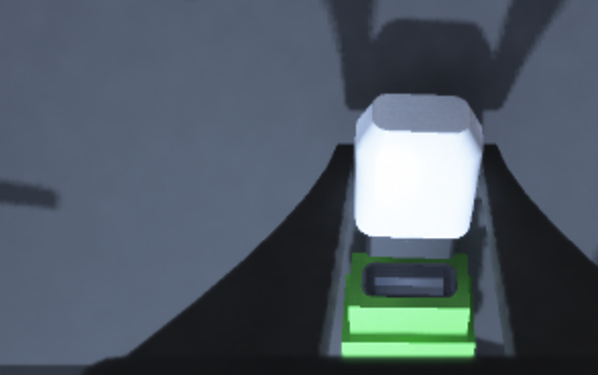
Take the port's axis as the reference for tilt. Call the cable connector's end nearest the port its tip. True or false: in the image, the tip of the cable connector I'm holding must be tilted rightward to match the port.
True
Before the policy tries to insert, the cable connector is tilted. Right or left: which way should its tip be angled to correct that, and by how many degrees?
Right, 2 degrees
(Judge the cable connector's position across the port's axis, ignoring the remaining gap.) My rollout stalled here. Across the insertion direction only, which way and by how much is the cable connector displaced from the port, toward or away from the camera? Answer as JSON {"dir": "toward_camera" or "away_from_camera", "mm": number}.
{"dir": "away_from_camera", "mm": 1}
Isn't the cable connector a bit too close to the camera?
No
